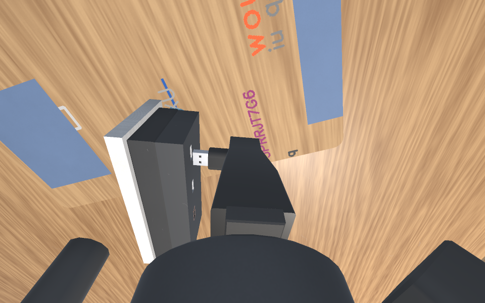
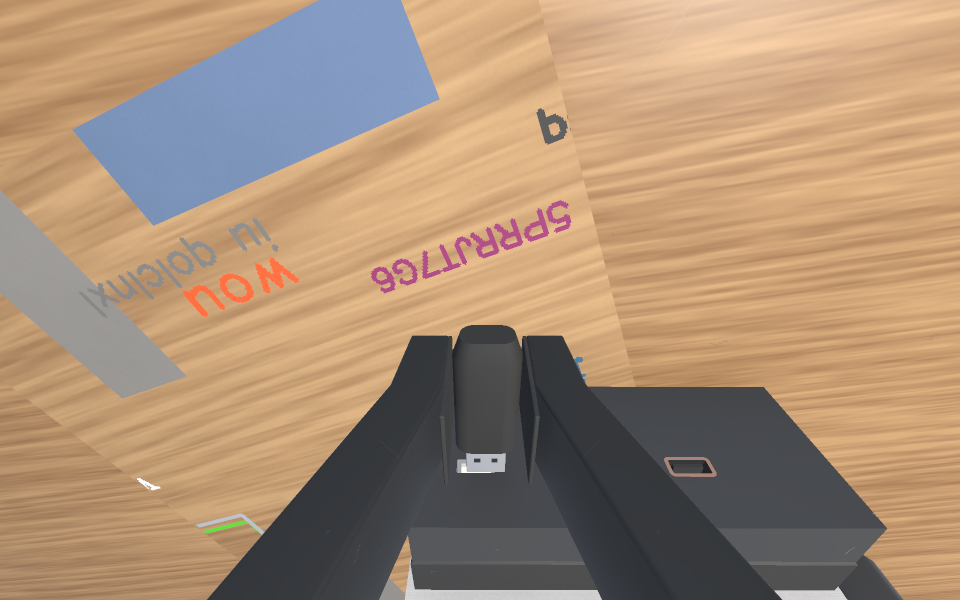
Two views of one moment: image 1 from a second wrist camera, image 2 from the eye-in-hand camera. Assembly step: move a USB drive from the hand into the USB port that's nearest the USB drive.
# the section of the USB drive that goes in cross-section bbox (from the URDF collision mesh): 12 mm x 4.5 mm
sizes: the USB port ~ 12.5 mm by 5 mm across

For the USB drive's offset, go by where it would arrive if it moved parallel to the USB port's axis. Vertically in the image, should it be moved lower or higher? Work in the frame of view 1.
Higher
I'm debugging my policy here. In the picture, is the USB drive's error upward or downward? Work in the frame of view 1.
Downward
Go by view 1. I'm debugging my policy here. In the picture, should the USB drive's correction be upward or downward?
Upward
